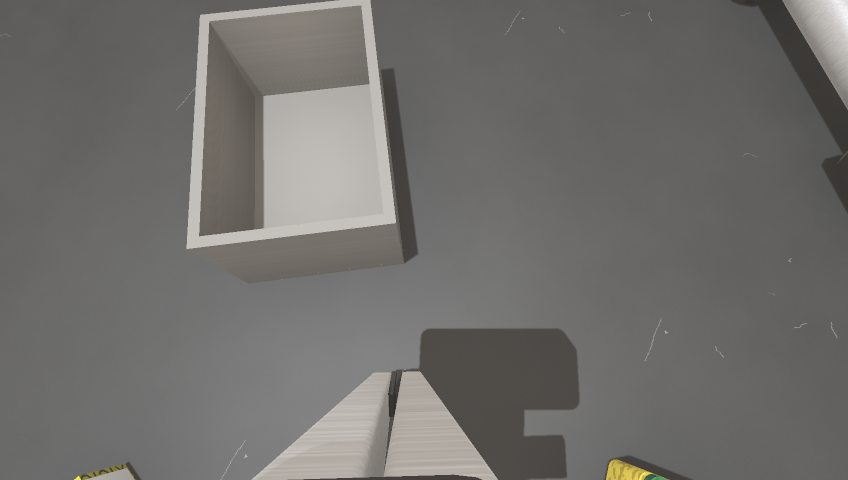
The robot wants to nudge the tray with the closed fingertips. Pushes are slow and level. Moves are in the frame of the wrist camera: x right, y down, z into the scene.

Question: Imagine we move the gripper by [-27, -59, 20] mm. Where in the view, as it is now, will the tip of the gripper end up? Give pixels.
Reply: [330, 209]

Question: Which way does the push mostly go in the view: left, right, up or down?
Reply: up

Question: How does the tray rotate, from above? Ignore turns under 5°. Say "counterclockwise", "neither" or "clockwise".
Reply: neither
